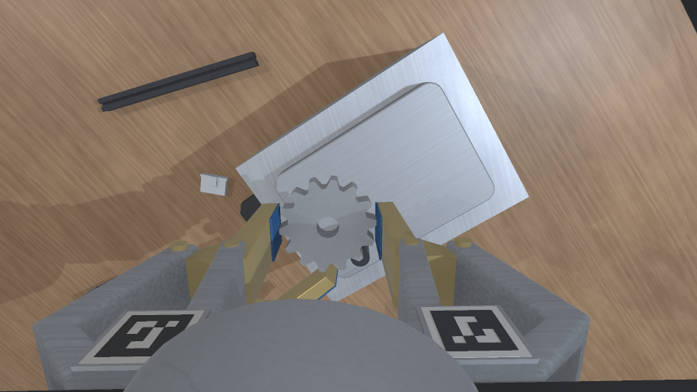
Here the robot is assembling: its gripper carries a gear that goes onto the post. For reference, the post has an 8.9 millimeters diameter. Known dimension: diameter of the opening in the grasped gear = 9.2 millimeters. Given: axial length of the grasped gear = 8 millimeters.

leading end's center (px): (328, 220)
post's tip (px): (360, 257)
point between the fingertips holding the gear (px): (328, 221)
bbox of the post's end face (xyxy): [350, 249, 369, 266]
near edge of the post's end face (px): (360, 249)
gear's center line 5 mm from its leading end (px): (328, 224)
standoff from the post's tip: 7 mm
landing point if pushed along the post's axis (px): (329, 215)
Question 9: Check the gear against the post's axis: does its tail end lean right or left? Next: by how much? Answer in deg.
2 degrees right
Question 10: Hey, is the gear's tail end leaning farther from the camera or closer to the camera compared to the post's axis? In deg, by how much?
1 degree closer
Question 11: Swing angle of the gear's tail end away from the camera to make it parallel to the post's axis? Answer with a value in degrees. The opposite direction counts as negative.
1
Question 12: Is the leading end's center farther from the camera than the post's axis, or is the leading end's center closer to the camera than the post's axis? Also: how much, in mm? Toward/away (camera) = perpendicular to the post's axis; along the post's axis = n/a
20 mm closer
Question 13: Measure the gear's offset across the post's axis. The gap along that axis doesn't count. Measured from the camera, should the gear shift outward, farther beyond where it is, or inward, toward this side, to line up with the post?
Outward
